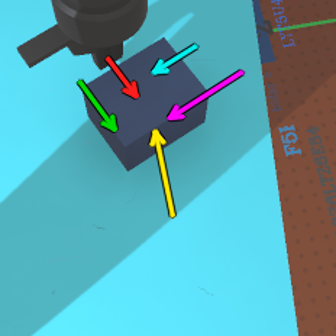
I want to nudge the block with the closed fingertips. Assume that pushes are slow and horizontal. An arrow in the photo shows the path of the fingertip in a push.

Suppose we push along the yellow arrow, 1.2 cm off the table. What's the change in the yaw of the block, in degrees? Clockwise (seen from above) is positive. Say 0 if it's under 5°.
0
